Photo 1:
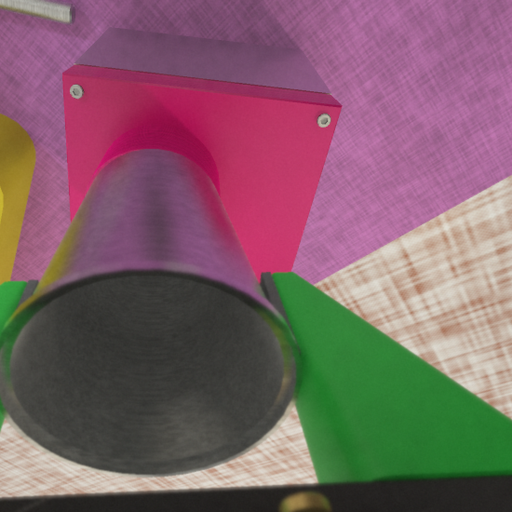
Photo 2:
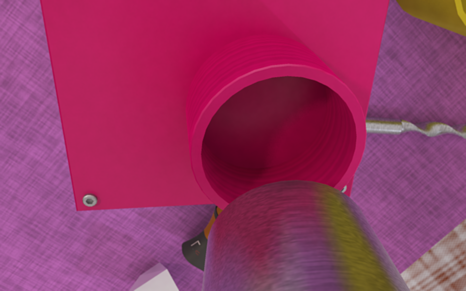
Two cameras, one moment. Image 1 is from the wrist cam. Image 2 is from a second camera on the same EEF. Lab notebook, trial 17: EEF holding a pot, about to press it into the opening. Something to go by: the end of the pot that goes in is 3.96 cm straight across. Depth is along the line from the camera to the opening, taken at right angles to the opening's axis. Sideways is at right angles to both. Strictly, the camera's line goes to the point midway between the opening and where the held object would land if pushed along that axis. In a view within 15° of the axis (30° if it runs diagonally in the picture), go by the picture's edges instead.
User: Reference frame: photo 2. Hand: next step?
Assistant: Swing the pot's rear end 5 deg to the right, pivoting on its leading end. Shift the pot 7.4 mm to the right and 11.6 mm nearer to the camera. Then guide it straight in.
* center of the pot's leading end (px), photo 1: (153, 214)
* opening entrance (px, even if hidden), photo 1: (151, 217)
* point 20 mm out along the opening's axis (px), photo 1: (145, 246)
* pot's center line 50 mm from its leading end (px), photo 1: (150, 330)
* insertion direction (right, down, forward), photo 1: [0.06, -0.57, 0.82]
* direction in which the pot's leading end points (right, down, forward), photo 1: [-0.04, -0.57, 0.82]
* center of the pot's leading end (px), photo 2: (287, 247)
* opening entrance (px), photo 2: (280, 151)
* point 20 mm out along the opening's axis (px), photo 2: (299, 192)
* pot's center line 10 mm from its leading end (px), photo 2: (294, 278)
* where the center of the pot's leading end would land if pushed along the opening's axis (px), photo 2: (268, 191)
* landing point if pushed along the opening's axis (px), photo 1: (160, 183)
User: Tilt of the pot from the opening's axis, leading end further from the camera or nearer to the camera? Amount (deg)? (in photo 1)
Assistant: further, 1 deg
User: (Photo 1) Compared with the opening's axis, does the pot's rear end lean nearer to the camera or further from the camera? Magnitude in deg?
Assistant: nearer, 1 deg
